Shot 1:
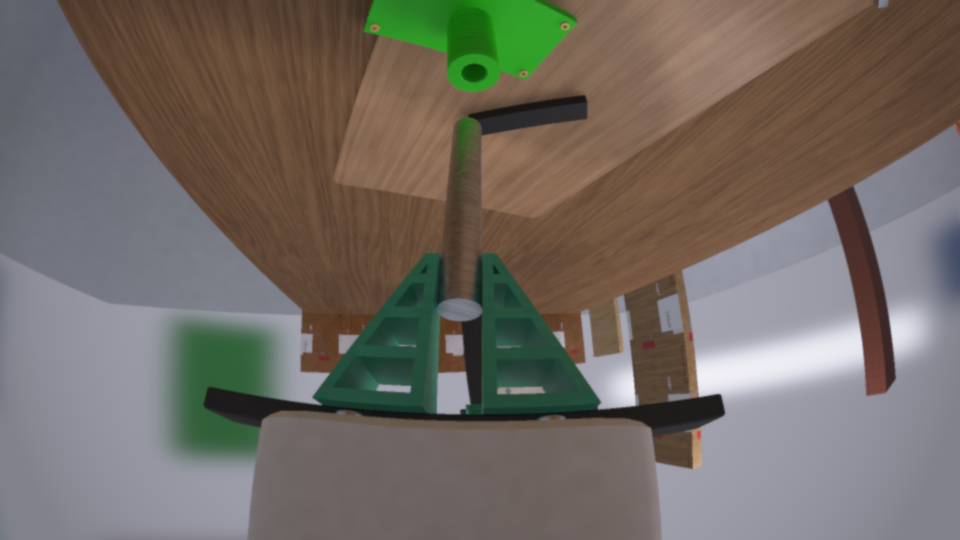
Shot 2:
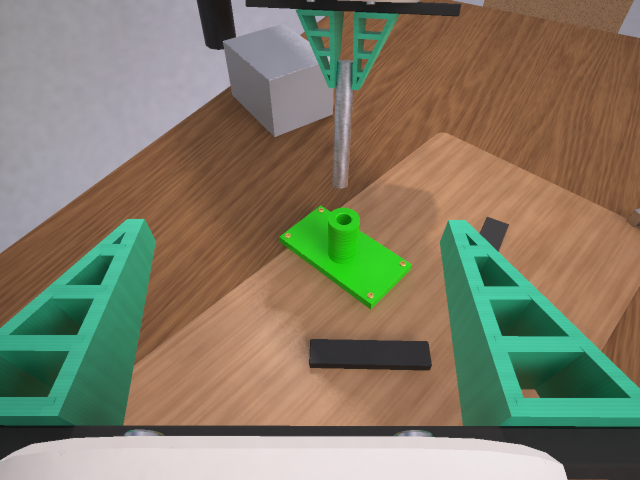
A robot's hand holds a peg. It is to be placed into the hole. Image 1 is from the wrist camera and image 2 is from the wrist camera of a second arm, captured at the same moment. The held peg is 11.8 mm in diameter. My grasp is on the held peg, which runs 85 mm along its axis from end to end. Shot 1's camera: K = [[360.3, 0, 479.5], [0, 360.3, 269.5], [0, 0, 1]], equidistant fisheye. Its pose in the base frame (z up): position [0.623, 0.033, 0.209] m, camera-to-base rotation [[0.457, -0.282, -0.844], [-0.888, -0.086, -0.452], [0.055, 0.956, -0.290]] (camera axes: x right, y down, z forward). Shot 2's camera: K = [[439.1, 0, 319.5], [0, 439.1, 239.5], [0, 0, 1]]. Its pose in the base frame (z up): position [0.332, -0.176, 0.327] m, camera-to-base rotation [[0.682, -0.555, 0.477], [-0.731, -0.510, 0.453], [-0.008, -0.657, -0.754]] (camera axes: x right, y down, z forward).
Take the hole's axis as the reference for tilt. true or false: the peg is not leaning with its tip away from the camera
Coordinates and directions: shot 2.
true
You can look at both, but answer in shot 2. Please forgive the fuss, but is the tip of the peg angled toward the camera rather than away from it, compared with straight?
Yes
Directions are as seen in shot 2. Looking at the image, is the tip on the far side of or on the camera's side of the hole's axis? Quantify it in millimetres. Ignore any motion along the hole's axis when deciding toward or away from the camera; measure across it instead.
0 mm
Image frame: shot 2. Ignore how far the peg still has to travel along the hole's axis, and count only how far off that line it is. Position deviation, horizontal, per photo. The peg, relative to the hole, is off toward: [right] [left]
Left
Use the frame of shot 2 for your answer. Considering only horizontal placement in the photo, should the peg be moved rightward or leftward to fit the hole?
It should be moved rightward.
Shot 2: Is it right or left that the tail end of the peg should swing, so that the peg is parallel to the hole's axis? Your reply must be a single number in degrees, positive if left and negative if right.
1
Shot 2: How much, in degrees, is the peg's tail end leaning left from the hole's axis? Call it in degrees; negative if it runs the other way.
-1
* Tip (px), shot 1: (467, 129)
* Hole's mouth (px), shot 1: (473, 73)
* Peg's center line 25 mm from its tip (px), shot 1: (465, 165)
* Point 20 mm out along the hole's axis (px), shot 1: (475, 103)
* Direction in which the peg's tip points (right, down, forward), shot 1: [0.00, -0.81, 0.58]
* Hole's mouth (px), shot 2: (343, 218)
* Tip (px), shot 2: (339, 185)
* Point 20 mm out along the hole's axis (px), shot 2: (344, 200)
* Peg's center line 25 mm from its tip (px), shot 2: (341, 152)
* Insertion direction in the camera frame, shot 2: [0.01, 0.66, 0.75]
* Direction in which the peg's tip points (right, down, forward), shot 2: [-0.03, 0.87, 0.50]
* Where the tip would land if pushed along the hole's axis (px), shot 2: (338, 218)
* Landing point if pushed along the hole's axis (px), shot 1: (464, 74)
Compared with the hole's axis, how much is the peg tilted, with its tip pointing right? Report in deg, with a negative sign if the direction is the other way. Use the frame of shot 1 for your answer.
3
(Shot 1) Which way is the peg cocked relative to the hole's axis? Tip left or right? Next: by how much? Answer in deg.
3° right
